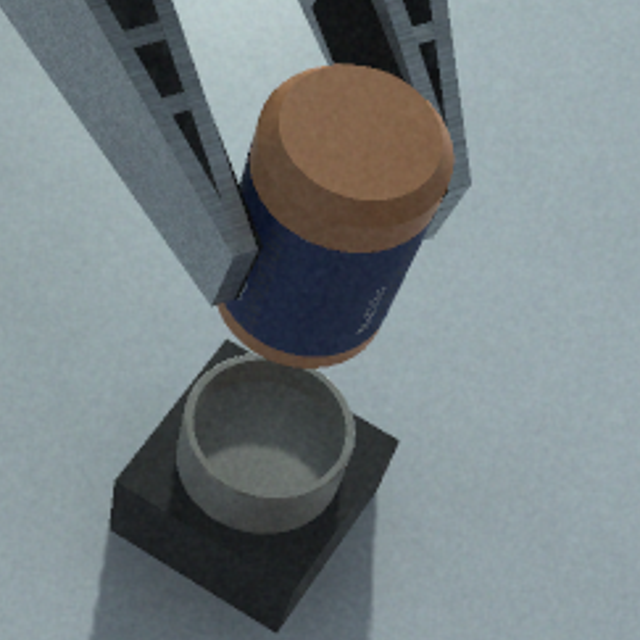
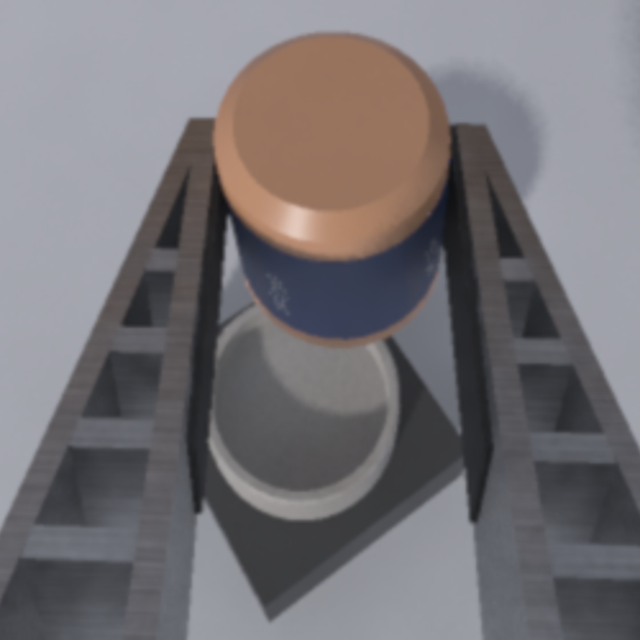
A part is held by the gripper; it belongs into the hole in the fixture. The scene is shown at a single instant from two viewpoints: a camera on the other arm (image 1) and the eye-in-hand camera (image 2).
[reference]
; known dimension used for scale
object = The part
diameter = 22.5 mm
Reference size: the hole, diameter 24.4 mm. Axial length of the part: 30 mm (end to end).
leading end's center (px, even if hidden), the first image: [296, 303]
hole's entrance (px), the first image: [269, 424]
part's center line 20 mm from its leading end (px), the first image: [336, 195]
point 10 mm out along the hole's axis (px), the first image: [281, 386]
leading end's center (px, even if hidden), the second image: [340, 253]
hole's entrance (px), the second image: [300, 391]
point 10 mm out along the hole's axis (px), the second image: [298, 369]
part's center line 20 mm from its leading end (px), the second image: [334, 169]
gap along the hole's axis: 37.3 mm
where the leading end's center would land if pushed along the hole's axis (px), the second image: [339, 354]
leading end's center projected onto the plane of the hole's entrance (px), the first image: [251, 460]
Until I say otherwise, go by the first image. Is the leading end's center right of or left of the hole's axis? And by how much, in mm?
1.2 mm left
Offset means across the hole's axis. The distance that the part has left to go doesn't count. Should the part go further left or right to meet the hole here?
right
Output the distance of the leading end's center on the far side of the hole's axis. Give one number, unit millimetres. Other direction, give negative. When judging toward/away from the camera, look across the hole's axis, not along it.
-7.3
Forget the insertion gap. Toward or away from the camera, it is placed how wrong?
Too much toward the camera
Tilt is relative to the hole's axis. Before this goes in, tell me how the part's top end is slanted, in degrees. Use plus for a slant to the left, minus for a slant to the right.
-3°
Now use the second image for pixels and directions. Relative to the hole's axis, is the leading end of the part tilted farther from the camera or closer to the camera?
closer
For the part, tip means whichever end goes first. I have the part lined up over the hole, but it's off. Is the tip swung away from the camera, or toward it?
Toward the camera.
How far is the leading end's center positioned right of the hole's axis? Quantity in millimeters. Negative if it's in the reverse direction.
5.7
